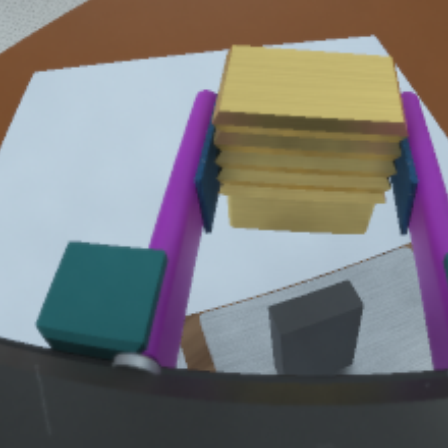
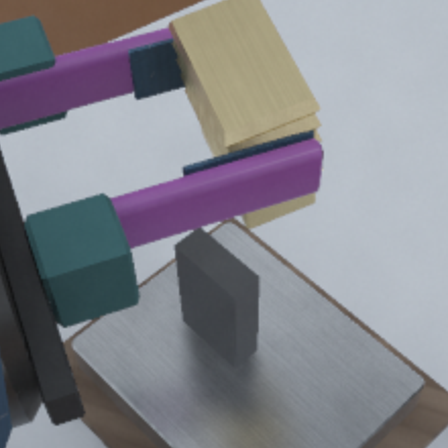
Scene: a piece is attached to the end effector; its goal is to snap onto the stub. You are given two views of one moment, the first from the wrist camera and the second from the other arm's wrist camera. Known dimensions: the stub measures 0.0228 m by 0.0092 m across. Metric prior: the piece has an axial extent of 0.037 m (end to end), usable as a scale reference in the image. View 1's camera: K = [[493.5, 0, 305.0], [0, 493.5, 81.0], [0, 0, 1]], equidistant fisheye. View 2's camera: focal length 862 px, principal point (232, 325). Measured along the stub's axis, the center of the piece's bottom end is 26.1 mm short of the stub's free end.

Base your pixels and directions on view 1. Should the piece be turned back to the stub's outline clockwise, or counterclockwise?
counterclockwise
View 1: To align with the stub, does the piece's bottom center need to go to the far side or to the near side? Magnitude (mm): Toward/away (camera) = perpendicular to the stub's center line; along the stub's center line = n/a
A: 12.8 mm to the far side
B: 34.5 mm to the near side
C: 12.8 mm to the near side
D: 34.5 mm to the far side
C
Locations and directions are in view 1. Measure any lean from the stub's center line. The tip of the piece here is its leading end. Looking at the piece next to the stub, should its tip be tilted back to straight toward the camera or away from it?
Its tip should be tilted back toward the camera.
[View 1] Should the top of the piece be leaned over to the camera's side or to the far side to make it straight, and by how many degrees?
To the far side, 8 degrees.
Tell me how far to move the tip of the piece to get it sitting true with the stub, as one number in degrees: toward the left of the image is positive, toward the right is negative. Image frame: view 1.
-4°
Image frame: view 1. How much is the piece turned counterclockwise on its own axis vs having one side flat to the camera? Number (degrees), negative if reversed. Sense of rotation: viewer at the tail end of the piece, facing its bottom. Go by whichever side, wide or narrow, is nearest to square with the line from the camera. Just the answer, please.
+4
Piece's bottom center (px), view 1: (298, 201)
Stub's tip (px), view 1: (316, 306)
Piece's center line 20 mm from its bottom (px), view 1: (305, 144)
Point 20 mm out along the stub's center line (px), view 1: (317, 260)
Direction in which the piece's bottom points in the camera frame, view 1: [-0.08, 0.76, 0.65]
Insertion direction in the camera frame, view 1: [0.00, 0.85, 0.53]
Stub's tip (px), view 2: (216, 261)
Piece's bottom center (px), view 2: (257, 166)
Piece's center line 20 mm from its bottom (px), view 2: (248, 112)
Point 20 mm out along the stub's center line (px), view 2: (214, 211)
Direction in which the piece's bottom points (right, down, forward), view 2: [0.12, 0.41, 0.90]
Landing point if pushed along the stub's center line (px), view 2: (256, 233)
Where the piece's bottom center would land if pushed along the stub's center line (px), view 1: (299, 266)
